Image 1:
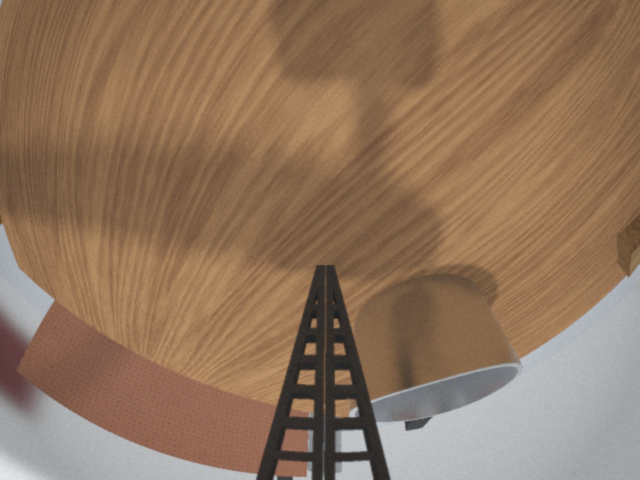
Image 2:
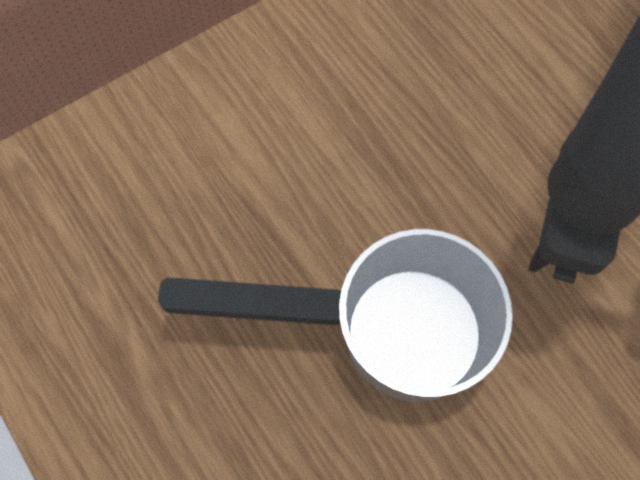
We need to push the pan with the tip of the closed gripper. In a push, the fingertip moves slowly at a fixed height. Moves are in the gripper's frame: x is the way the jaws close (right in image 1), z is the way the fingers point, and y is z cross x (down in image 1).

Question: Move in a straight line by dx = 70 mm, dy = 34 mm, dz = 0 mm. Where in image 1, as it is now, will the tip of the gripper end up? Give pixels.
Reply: (436, 304)

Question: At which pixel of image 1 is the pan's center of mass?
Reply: (426, 355)

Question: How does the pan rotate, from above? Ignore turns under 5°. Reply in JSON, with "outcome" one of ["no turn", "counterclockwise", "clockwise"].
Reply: {"outcome": "clockwise"}

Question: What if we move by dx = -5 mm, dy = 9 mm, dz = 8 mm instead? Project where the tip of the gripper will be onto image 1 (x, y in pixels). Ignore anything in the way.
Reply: (315, 269)

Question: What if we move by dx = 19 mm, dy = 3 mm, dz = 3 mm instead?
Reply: (362, 267)
